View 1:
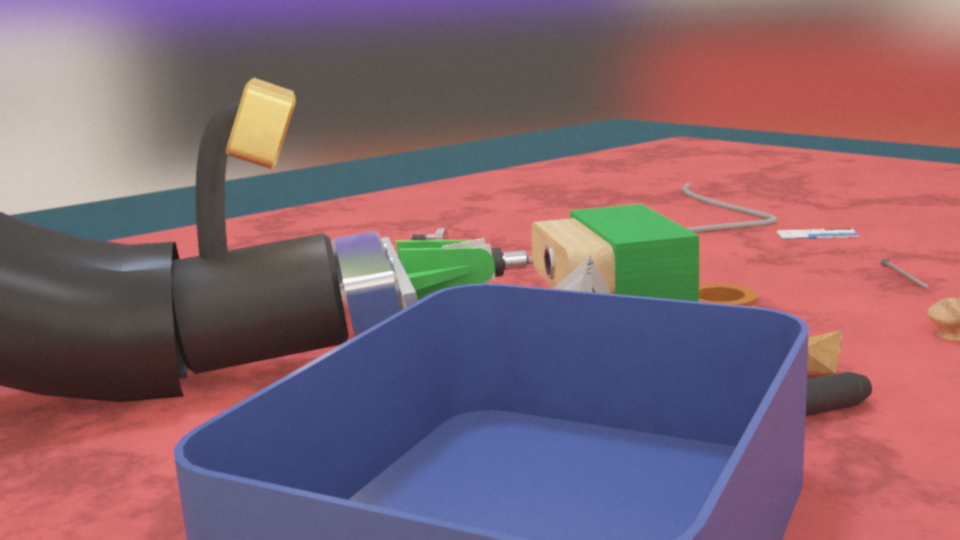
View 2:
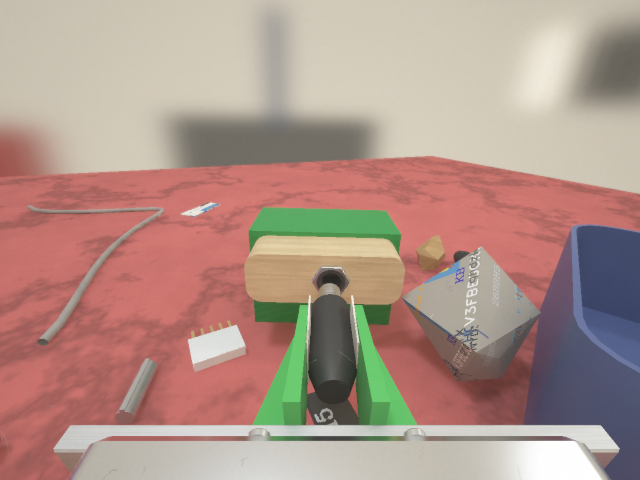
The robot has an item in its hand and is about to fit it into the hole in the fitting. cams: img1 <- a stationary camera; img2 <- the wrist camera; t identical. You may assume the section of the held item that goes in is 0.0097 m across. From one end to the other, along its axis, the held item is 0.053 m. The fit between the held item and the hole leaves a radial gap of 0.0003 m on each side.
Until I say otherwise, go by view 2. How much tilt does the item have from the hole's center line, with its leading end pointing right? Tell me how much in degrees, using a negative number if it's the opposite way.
0.0
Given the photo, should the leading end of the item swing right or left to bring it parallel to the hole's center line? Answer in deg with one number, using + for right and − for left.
0.0
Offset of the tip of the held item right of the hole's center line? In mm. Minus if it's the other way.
-1
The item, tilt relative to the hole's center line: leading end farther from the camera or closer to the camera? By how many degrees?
0.0 deg
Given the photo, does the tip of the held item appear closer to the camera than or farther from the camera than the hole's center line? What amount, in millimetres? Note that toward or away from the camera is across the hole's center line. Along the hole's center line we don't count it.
Closer, 2 mm
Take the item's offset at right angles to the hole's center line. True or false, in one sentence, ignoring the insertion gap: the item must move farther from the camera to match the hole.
True, it must move farther from the camera.
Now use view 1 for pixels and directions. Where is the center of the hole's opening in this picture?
[547, 261]
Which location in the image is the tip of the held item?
[527, 259]
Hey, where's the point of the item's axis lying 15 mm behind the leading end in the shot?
[499, 262]
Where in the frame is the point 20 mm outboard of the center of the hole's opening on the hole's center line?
[510, 265]
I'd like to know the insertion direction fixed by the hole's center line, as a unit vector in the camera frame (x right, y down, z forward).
[0.98, -0.10, 0.17]
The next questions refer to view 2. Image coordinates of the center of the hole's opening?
[330, 282]
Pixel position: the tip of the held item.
[329, 290]
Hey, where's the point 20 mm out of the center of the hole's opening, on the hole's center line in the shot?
[332, 307]
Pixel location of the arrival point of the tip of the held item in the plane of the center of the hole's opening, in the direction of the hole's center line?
[328, 278]
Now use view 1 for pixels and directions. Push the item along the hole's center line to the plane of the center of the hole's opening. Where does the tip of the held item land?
[547, 257]
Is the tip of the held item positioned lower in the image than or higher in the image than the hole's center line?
Higher
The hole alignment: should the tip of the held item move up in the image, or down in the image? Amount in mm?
Down, 2 mm
